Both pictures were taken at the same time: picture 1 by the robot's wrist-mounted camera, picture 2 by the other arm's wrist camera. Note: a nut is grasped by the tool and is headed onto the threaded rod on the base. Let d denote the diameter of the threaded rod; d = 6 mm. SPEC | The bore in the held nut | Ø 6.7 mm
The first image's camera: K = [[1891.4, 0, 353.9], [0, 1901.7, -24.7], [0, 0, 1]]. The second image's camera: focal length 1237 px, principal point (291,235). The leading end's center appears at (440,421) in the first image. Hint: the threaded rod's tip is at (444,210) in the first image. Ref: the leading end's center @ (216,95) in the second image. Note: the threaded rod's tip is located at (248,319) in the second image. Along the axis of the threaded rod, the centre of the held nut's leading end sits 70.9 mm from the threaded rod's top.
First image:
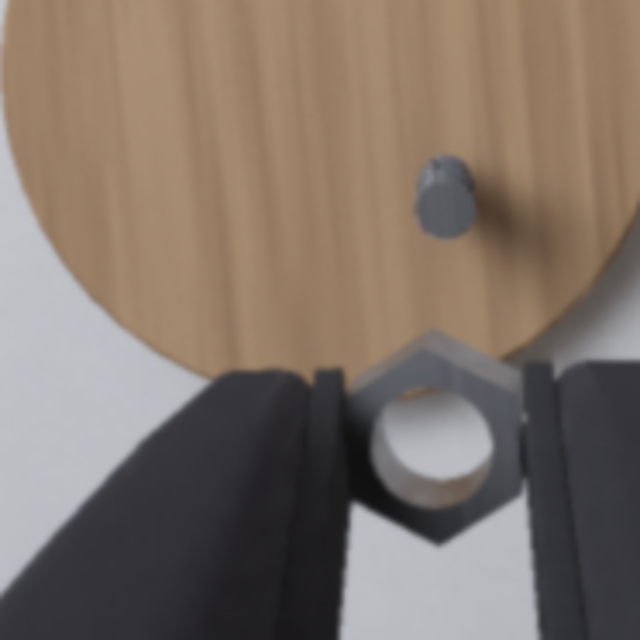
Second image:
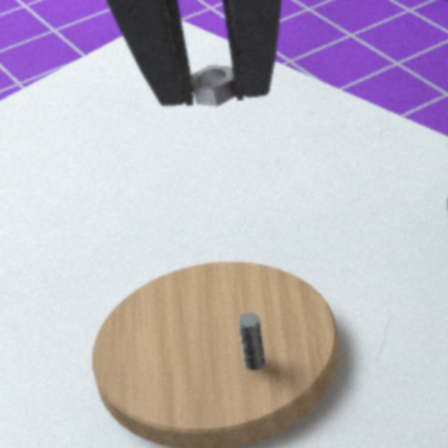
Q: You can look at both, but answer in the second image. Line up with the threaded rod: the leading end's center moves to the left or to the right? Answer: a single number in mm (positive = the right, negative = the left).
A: -0.2
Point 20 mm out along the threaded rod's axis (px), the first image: (443,250)
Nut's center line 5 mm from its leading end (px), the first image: (431,447)
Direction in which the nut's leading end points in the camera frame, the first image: [0.14, -0.05, 0.99]
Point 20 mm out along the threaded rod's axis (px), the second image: (240,262)
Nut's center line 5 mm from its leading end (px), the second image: (211,76)
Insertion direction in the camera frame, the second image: [0.09, 0.78, 0.62]
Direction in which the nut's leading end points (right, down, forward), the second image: [0.18, 0.76, 0.62]
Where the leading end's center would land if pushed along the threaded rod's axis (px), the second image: (249,319)
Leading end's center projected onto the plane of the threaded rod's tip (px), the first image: (447,211)
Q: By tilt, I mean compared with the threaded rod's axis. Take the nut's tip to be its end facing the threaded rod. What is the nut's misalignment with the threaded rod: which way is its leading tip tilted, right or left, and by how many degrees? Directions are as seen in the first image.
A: Right, 5 degrees
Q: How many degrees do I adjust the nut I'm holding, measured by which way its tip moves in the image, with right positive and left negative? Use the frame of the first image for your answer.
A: -5°
